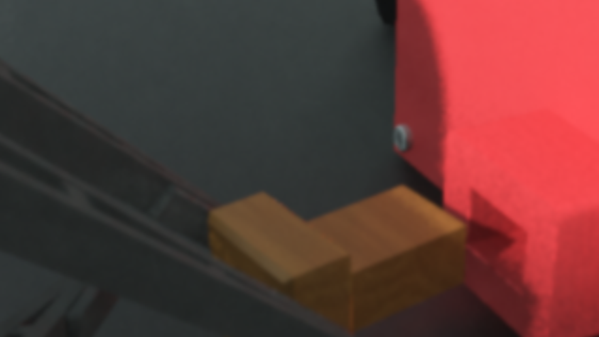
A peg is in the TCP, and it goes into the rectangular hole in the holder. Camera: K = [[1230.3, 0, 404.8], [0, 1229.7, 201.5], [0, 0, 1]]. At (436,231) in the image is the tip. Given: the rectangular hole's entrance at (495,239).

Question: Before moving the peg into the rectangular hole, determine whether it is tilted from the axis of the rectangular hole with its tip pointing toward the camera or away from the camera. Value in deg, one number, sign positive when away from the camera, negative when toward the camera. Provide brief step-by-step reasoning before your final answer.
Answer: Tip at (436,231)
20 mm back along its center line: (327,276)
If it were straight, that would be at (317,264)
The difference has a component of 5.4 px toward the camera
At about 2.54 px/mm, that's 5.4 / 2.54 = 2.1 mm
Its rear end leans asin(2.1 / 20) = 6° that way, so its tip points away from the camera
So: 6
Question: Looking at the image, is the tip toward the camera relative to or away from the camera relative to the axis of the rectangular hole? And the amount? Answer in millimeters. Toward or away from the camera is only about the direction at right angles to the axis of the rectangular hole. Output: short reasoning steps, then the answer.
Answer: Tip at (436,231), rectangular hole at (495,239)
Gap along the axis ≈ 6.5 mm
Pushed straight in, it lands at (472,221)
Its miss has a component of 17.0 px away from the camera
Scale that way ≈ 3.2 px/mm
Offset = 17.0 / 3.2 = 5.3 mm
So: away, 5.3 mm
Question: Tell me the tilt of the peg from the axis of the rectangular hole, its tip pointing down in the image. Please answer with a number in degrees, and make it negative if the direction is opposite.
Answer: -6
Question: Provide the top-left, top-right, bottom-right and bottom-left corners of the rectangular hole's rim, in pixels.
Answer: (469,187), (526,233), (521,293), (466,244)
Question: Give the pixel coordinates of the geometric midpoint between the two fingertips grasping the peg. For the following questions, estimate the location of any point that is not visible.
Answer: (303,303)
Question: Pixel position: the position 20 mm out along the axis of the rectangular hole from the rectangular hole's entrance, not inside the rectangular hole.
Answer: (377,272)
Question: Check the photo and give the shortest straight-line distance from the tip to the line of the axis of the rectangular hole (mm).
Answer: 6.3 mm
